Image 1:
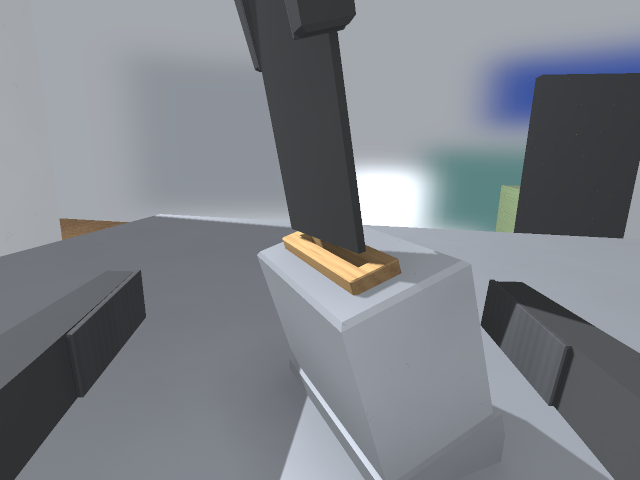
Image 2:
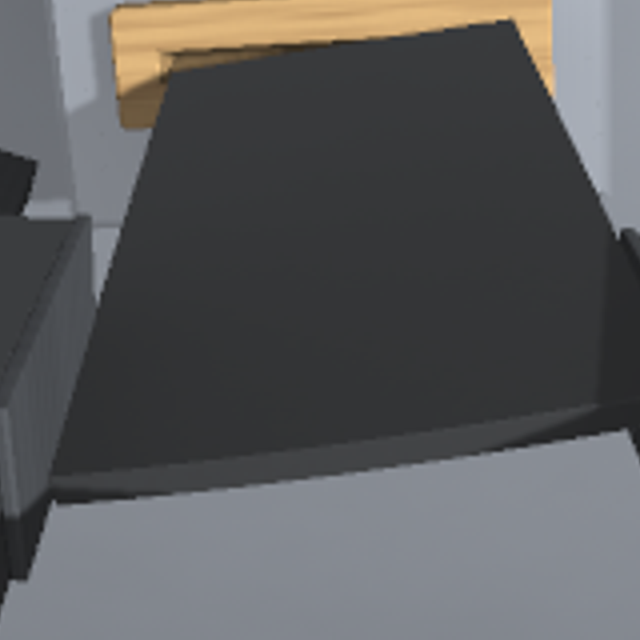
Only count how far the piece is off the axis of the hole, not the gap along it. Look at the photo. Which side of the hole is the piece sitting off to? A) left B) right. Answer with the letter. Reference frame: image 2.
B
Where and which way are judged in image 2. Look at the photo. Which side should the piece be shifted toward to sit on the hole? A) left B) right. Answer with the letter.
A
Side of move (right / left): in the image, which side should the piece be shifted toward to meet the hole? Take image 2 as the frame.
Left
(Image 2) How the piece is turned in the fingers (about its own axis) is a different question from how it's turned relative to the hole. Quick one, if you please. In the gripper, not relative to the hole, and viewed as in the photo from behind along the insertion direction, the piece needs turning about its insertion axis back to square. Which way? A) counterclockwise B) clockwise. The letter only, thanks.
B
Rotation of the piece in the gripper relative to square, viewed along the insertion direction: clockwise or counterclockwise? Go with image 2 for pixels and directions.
Counterclockwise
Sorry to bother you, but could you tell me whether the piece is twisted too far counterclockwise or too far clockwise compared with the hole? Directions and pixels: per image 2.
Counterclockwise
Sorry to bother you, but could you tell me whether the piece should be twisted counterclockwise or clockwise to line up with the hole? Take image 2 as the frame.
Clockwise
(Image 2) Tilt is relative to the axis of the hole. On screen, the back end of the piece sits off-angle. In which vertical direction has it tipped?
Down
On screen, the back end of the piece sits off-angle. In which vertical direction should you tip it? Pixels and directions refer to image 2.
Up
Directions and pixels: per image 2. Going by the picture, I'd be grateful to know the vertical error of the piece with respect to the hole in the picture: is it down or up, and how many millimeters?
Up, 1.0 mm
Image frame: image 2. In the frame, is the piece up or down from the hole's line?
It's up from the line in the frame.
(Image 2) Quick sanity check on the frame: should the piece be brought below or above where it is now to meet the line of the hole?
Below
